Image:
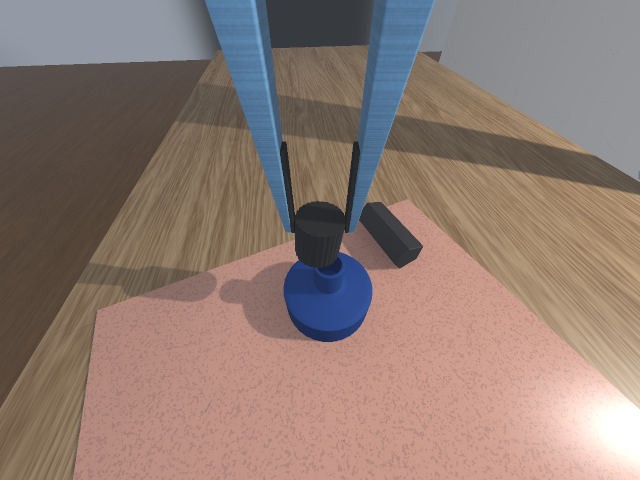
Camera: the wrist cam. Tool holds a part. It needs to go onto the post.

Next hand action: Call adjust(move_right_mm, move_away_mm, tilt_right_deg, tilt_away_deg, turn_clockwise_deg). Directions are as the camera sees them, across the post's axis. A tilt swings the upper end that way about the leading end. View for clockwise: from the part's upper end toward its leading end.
adjust(6.9, -1.3, -5, -1, 0)
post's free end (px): (329, 264)
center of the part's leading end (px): (317, 249)
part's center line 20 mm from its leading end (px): (320, 224)
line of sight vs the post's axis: 34°
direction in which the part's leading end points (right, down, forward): [-0.08, 0.64, 0.76]
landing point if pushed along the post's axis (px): (317, 261)
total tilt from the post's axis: 5°
